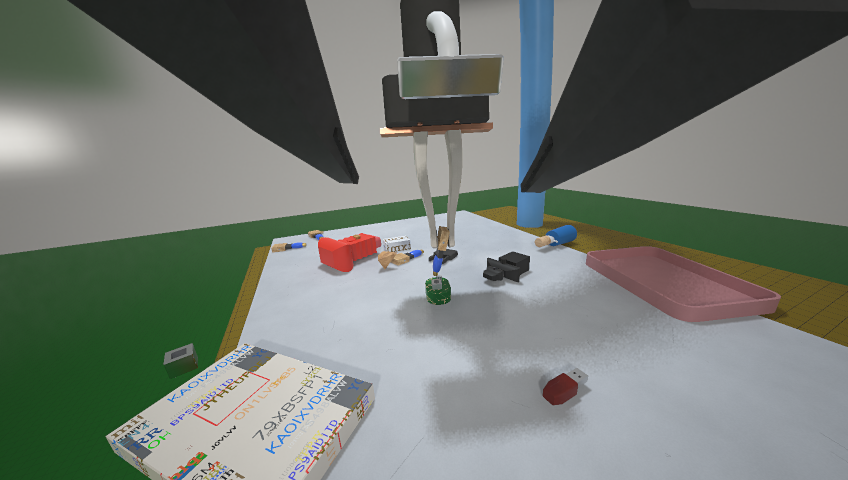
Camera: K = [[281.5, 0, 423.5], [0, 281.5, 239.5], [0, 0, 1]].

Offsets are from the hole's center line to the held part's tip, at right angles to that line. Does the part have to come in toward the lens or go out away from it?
in
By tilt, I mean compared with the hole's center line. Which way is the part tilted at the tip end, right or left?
Left
